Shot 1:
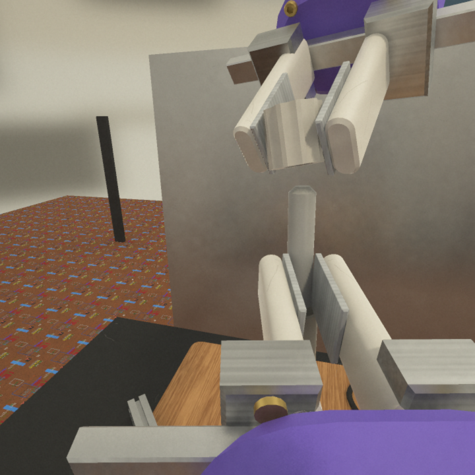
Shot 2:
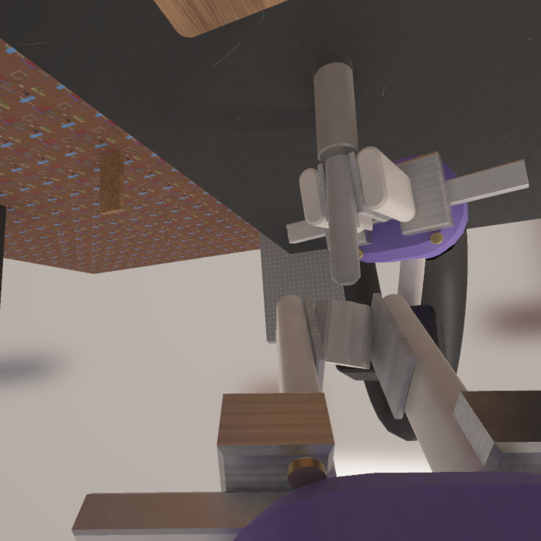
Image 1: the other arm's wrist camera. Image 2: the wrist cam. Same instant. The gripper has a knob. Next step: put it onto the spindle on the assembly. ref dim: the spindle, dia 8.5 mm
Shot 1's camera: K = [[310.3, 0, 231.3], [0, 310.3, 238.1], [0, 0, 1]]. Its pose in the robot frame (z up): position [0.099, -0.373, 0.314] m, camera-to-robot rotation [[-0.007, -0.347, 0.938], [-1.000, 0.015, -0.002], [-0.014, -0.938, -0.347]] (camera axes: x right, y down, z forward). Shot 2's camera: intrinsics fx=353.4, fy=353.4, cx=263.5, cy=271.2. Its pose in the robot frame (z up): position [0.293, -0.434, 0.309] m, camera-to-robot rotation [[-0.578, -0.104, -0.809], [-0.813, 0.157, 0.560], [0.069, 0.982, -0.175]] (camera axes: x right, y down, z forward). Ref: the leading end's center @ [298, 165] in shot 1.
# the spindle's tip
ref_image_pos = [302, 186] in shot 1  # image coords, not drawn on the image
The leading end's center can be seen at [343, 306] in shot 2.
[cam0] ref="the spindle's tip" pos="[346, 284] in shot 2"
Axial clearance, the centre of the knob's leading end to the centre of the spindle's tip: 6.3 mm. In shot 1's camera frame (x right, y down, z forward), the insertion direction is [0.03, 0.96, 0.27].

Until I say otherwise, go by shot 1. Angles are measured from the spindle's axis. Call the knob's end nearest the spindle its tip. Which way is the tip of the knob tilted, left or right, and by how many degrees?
Right, 8 degrees
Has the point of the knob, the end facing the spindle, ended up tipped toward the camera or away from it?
Toward the camera
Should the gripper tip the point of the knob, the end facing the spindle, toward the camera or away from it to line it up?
Away from it
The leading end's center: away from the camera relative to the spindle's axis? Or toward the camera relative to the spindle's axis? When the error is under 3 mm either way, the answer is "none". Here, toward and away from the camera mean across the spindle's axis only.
none
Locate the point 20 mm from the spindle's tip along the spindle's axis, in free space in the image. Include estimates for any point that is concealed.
[304, 117]
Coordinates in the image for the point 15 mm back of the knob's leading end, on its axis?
[291, 113]
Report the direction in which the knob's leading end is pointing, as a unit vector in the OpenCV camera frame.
[0.16, 0.97, 0.16]
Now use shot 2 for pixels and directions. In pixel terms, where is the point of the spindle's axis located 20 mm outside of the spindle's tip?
[350, 353]
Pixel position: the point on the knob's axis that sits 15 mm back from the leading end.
[338, 357]
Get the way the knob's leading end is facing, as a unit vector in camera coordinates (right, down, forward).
[0.16, -0.96, 0.24]
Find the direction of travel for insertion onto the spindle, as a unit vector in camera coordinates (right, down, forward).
[-0.01, -0.97, 0.23]
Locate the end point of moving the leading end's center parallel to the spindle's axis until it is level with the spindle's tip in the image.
[342, 285]
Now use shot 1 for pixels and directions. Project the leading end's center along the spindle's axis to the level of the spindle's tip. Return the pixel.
[297, 186]
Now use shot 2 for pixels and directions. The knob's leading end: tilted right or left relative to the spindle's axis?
right
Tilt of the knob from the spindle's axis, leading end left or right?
right
